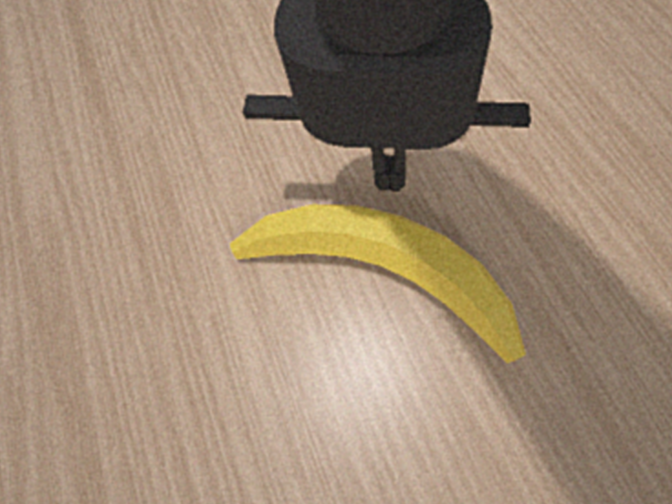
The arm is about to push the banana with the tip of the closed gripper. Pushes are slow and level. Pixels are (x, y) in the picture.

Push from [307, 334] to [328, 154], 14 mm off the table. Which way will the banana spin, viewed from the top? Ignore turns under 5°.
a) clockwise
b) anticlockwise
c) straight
a
